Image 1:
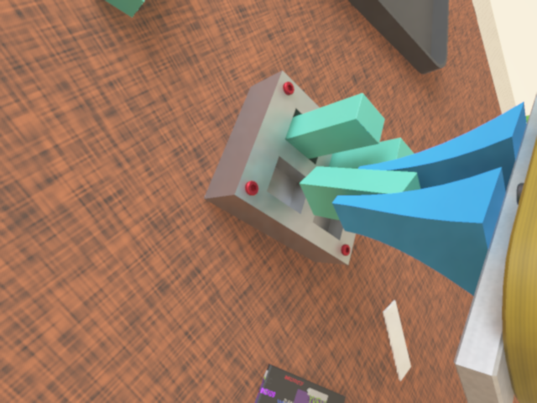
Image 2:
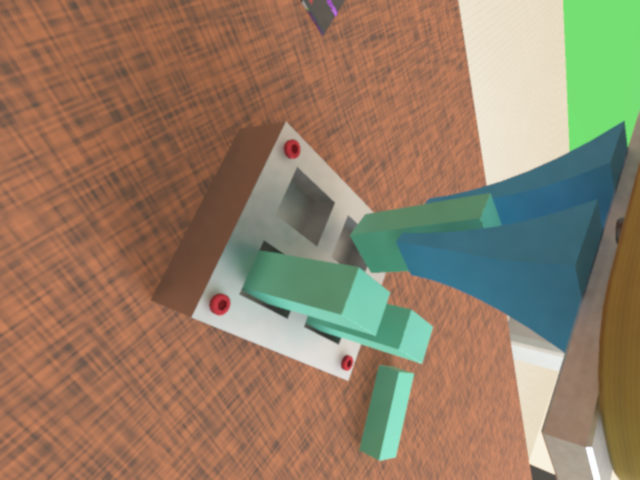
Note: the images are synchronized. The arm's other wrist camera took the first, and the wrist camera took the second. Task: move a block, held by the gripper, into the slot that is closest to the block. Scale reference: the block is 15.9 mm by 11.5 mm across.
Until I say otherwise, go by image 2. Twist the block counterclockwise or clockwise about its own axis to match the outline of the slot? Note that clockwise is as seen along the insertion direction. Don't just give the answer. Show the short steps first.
Across its tip, its midline runs from (357, 224) to (377, 261)
Matched to the slot, that would run from (353, 232) to (380, 253)
So it's rolled about 25° clockwise
So: Counterclockwise
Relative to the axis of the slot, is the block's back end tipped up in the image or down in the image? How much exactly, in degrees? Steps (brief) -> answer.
Tip at (367, 243)
10 mm back along its center line: (393, 240)
If it were straight, that would be at (393, 246)
The difference has a component of 5.9 px up in the image
At about 3.19 px/mm, that's 5.9 / 3.19 = 1.8 mm
Its back end leans asin(1.8 / 10) = 10° that way, so its tip points down in the image
So: 10 deg up
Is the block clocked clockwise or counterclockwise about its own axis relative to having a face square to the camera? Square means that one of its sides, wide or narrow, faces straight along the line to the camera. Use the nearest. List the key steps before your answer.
Across its tip, its midline runs from (357, 224) to (377, 261)
Square to the camera, that would run from (365, 219) to (370, 267)
So it's rolled about 35° counterclockwise
So: Counterclockwise
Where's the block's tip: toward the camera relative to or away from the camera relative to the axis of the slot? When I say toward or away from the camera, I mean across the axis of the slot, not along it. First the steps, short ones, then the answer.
Image 2: tip at (367, 243), slot at (355, 248)
Image 1: tip at (314, 190), slot at (290, 185)
Let g be the gap along the axis, d the offset away from image 2's camera, and s the offset downward in image 2
s ≈ -2.4 mm
In image 2 it looks 3.8 mm out along the axis: 0.8 g + 0.6 d + 0.01 s = 3.8
In image 1 it looks 9.5 mm out along the axis: 0.71 g - 0.69 d + 0.15 s = 9.5
Solving: g = 8.7 mm, d = -5.3 mm
So: Toward
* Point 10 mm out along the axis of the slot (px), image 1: (308, 183)
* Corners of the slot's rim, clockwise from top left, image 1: (279, 155), (310, 180), (300, 214), (266, 191)
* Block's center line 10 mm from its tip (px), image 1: (334, 193)
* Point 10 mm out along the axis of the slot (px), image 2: (378, 252)
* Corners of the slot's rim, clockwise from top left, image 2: (348, 214), (376, 241), (362, 281), (331, 257)
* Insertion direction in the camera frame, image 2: [-0.74, -0.09, 0.66]
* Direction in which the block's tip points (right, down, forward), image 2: [-0.74, 0.10, 0.66]
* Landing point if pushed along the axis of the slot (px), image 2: (346, 241)
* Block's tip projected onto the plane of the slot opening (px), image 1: (299, 192)
